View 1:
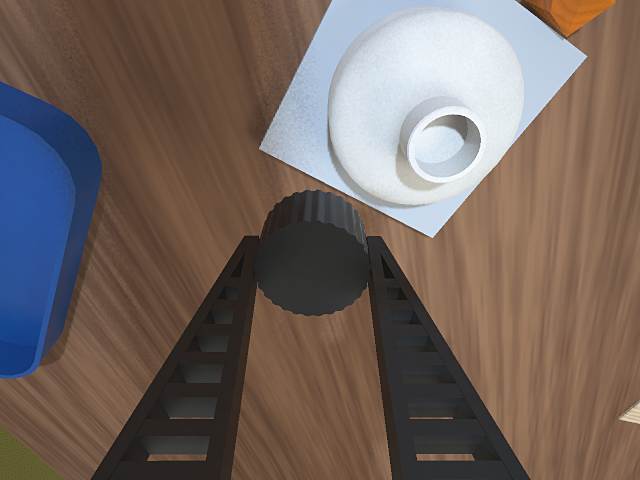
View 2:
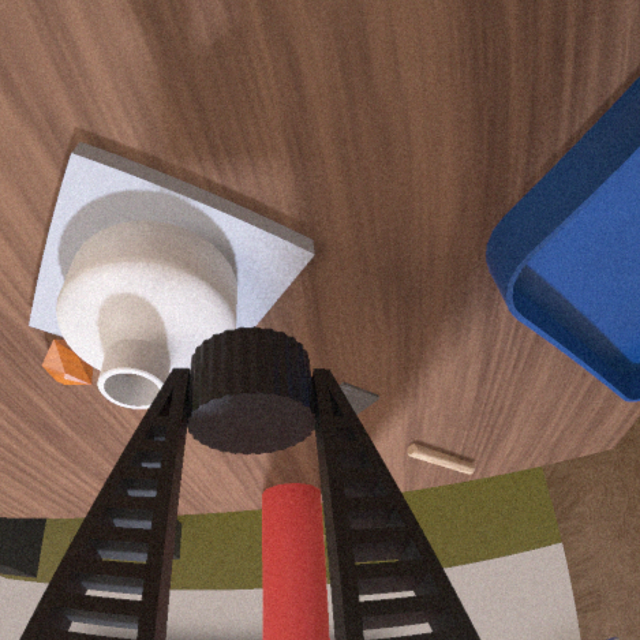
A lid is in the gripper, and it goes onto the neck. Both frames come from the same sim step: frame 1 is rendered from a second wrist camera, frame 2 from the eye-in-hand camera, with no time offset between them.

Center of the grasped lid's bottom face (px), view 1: (314,236)
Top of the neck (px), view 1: (447,147)
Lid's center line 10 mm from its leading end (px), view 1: (312,256)
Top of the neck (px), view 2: (131,390)
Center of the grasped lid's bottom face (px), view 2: (250,365)
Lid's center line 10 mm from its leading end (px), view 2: (251,400)
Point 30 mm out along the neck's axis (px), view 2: (116,482)
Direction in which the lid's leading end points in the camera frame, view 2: [-0.03, -0.82, 0.58]
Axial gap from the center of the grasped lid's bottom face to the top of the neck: 0.84 cm
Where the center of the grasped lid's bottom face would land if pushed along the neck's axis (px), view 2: (250,339)
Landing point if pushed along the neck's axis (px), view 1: (314,221)

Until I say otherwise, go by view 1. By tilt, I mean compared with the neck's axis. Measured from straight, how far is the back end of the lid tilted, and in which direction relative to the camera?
2°, toward the camera

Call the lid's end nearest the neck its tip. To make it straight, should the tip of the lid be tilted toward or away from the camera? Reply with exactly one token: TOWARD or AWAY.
TOWARD

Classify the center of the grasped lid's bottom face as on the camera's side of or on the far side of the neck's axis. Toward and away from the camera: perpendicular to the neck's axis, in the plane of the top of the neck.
Far side

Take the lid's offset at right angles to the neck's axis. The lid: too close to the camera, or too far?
Too far

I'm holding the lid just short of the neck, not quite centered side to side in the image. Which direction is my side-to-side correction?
Rightward.

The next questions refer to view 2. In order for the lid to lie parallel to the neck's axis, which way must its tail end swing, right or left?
Left

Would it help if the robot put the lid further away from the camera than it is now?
Yes
